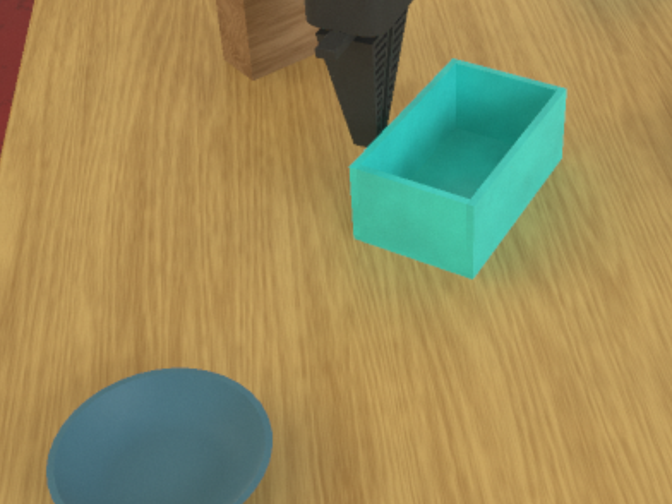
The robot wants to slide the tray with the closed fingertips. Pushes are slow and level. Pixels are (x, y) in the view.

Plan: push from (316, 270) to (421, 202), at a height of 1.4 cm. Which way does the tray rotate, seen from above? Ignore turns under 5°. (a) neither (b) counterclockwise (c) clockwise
a
